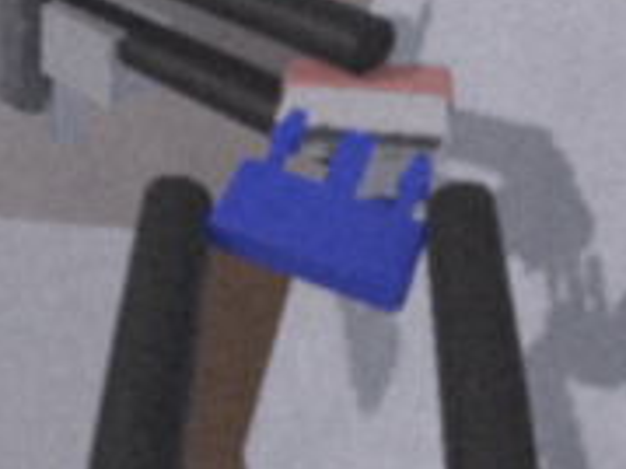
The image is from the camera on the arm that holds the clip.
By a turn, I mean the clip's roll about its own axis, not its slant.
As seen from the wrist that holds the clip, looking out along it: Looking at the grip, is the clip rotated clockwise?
yes
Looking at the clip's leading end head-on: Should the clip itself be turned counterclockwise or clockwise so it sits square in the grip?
clockwise
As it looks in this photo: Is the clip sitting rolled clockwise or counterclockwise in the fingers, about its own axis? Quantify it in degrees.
clockwise, 10.8°
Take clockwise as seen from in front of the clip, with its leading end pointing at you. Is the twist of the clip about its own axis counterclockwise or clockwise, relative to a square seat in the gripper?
counterclockwise
